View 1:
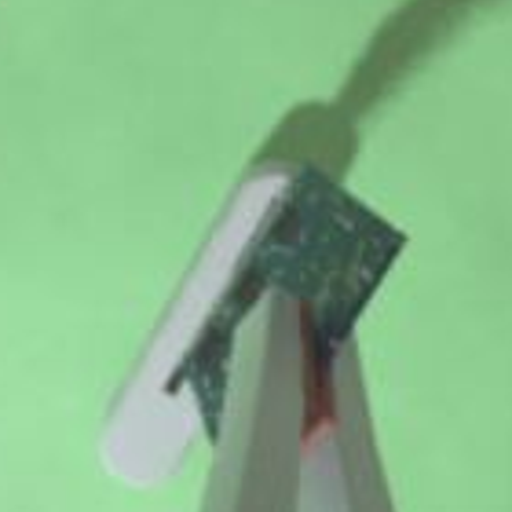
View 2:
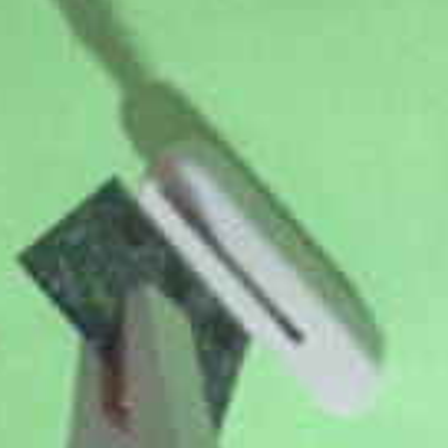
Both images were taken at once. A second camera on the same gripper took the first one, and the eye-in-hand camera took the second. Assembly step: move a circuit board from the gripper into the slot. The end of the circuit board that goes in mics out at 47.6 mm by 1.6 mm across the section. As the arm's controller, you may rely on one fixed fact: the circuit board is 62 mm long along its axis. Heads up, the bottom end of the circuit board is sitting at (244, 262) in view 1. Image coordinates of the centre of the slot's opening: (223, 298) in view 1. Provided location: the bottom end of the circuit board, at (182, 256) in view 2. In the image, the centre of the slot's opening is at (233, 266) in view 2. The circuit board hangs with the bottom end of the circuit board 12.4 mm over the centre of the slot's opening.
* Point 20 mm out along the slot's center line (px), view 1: (228, 321)
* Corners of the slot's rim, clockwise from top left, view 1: (273, 194), (287, 202), (175, 397), (161, 390)
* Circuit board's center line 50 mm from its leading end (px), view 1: (300, 345)
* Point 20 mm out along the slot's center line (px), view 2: (211, 301)
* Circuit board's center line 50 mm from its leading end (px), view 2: (129, 338)
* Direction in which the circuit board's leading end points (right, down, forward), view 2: [0.25, -0.23, 0.94]
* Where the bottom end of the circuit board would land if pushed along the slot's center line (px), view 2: (196, 237)
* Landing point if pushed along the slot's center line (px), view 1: (240, 250)
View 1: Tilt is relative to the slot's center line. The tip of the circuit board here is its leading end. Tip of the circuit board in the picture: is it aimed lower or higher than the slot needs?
higher
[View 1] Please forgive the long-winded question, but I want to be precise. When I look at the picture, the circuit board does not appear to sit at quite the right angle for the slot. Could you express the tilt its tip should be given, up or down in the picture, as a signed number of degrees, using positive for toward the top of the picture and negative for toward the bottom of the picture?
-4°
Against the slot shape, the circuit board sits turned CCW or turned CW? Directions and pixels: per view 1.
CW
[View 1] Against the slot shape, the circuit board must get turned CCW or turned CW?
CCW
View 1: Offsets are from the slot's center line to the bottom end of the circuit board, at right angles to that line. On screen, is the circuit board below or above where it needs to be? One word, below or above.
above
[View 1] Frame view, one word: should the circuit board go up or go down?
down
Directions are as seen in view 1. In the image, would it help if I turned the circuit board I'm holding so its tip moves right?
Yes
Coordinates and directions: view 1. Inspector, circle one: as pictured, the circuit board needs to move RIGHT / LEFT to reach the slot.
Left
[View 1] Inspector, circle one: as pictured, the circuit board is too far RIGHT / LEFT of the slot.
Right
